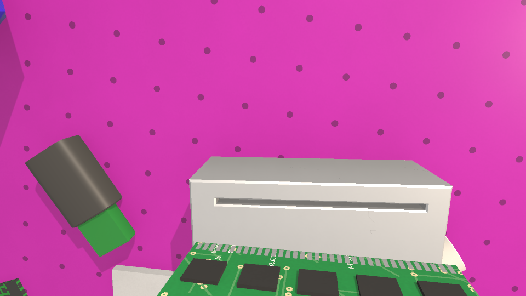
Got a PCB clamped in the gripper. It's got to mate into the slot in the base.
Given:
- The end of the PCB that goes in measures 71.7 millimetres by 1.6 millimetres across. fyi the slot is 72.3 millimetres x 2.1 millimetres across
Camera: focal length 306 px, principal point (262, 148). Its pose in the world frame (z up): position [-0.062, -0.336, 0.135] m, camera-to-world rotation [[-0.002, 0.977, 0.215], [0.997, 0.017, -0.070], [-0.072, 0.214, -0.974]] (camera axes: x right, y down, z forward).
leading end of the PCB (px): (317, 255)
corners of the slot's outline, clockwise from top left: (218, 199), (423, 205), (423, 211), (218, 204)
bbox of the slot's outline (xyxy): [218, 199, 423, 211]
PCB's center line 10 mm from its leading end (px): (317, 276)
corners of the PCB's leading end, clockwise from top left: (201, 242), (449, 264), (448, 269), (201, 246)
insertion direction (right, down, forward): [0.07, -0.21, 0.97]
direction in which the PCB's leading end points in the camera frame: [0.16, -0.21, 0.96]
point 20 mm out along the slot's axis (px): (325, 232)
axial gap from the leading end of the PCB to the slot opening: 21.5 mm
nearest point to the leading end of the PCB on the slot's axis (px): (326, 235)
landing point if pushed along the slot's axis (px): (311, 221)
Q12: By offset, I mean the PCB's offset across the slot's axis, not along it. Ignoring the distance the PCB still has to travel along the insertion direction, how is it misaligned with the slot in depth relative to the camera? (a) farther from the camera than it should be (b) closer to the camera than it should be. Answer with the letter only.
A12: a
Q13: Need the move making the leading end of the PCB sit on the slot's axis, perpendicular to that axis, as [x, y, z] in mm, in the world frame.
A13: [-6.1, 2.3, 0.0]
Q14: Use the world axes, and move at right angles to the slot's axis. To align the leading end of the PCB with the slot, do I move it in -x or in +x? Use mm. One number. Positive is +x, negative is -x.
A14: -6.1
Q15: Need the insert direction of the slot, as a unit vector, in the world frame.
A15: [0.00, 0.00, -1.00]
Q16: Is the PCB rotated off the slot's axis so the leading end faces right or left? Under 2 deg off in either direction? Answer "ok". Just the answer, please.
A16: right
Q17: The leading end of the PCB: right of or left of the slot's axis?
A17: left
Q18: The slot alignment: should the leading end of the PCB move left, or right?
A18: right
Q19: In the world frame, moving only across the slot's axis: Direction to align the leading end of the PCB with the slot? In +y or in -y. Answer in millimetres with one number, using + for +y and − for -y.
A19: 2.3
